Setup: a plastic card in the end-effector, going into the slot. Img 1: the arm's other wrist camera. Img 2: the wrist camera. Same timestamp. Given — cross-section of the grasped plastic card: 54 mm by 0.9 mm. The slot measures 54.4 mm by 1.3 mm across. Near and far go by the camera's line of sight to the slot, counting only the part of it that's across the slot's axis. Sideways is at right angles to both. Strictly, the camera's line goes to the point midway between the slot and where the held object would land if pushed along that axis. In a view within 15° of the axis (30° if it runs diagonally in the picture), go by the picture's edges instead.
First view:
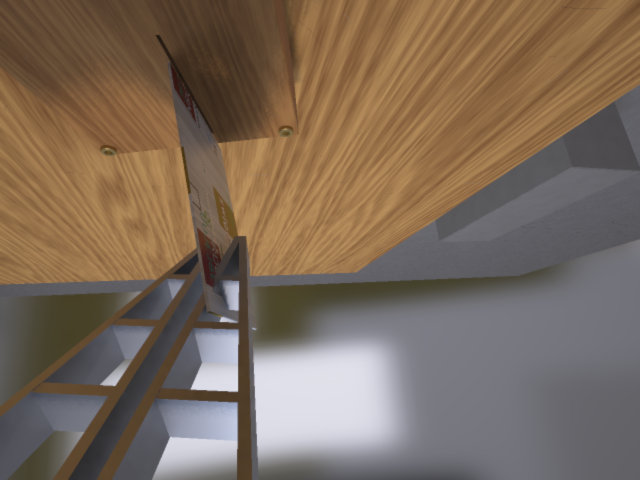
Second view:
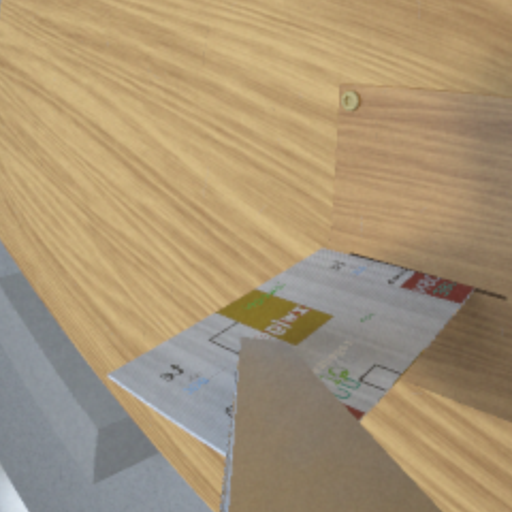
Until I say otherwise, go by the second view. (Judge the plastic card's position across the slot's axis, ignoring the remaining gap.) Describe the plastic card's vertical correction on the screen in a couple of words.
Move it down

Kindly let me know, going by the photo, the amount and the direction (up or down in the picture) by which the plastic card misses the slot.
Up, 6 mm

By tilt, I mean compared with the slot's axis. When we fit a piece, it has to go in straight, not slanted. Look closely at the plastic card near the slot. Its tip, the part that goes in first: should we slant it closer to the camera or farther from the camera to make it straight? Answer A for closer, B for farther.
B

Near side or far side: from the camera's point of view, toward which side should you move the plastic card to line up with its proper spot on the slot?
Near side

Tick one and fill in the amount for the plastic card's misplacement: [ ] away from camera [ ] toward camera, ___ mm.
Away from camera, 7 mm

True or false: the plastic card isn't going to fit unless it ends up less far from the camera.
True

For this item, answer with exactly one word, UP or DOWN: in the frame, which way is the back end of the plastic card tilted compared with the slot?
DOWN

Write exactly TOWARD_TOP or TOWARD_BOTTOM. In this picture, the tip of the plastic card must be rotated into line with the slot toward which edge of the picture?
TOWARD_BOTTOM

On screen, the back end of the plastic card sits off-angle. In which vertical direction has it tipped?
Down
